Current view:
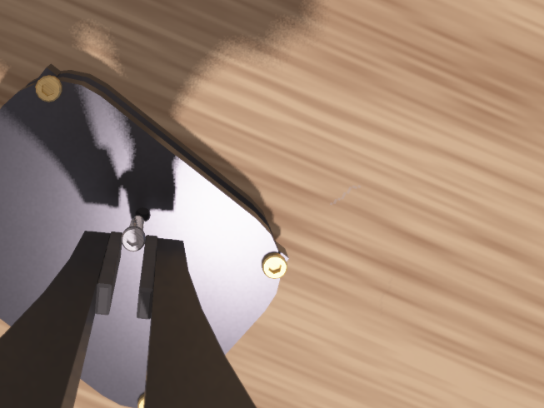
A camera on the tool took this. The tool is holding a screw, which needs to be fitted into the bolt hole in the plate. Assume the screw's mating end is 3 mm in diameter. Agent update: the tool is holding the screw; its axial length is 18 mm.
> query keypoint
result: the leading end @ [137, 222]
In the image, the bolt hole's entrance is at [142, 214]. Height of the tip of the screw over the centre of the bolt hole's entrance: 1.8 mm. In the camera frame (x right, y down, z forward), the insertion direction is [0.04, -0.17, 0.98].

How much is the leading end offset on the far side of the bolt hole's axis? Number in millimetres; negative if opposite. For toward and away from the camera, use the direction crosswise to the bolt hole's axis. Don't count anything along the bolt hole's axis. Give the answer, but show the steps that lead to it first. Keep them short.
Leading end at [137, 222], bolt hole at [142, 214]
Gap along the axis ≈ 1.8 mm
Pushed straight in, it lands at [138, 219]
Its miss has a component of 5.3 px away from the camera
Scale that way ≈ 4.37 px/mm
Offset = 5.3 / 4.37 = 1.2 mm
=> +1.2
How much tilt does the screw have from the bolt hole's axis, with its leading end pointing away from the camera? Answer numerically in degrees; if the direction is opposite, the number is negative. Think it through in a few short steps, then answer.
If it were straight, the screw would be seen about 20° from end-on
It's seen about 11° from end-on
Its tail end leans 20 - 11 = 9° toward the camera, so its leading end points away from the camera
=> +9
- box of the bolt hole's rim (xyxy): [135, 207, 150, 222]
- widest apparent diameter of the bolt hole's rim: 15 px
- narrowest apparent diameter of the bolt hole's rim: 15 px
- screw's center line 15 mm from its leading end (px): [134, 236]
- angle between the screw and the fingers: 9 degrees
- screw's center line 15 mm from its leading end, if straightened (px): [133, 248]
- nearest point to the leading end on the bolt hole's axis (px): [142, 217]
